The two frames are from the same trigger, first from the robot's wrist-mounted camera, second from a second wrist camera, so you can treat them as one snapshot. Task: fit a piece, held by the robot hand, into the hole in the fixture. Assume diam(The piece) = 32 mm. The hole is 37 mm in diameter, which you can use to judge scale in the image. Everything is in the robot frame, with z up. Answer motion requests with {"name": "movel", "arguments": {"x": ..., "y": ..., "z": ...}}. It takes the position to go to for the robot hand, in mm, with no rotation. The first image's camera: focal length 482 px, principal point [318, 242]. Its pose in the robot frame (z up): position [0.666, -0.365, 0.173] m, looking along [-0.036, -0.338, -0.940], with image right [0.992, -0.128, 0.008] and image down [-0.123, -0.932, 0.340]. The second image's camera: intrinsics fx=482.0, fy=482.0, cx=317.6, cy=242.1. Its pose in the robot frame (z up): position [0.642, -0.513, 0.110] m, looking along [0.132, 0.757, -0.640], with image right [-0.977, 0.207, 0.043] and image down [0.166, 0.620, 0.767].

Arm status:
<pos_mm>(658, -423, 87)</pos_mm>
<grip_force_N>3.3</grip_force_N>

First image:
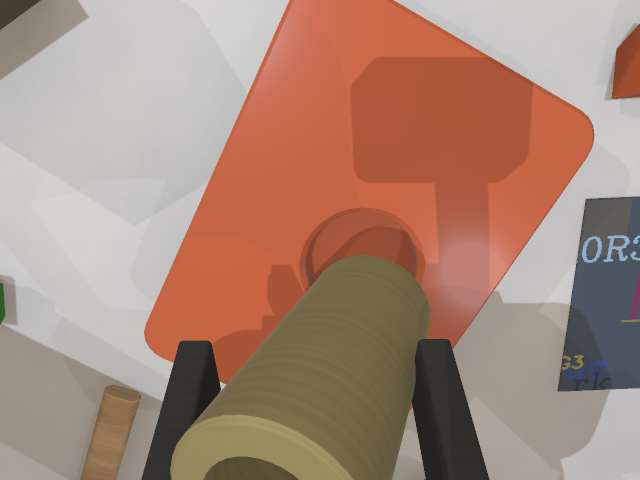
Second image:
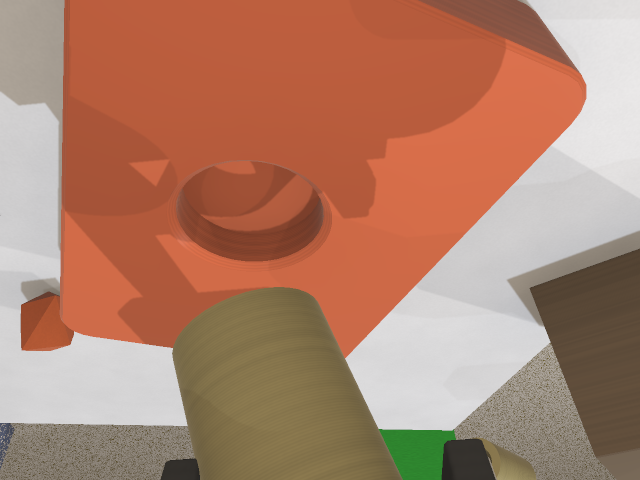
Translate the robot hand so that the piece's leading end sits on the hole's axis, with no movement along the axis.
{"name": "movel", "arguments": {"x": 659, "y": -424, "z": 87}}
